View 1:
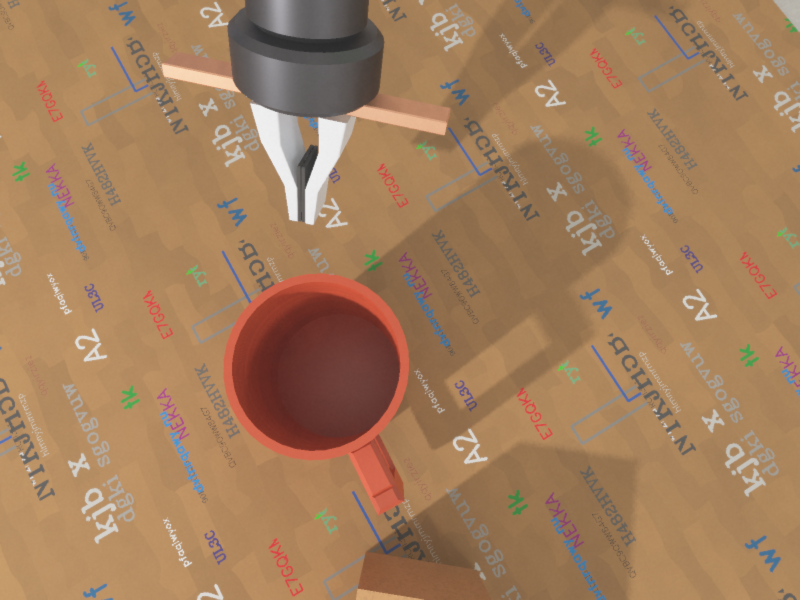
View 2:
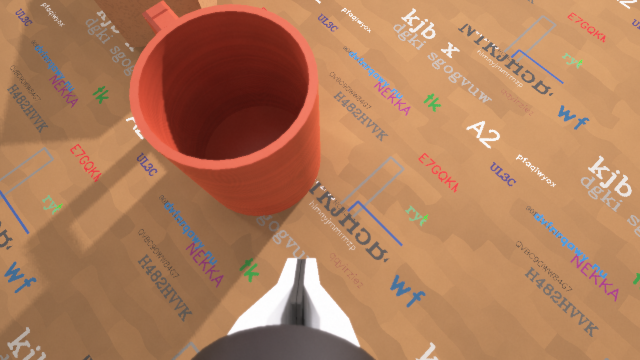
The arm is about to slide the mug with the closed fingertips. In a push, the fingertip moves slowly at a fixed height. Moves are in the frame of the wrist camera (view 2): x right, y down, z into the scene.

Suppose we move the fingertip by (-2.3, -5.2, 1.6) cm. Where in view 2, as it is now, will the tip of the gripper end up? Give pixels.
(256, 162)

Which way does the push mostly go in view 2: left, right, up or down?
up

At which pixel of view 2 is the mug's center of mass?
(242, 124)

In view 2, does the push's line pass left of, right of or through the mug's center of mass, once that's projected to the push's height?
Through it

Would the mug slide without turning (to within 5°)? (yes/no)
yes
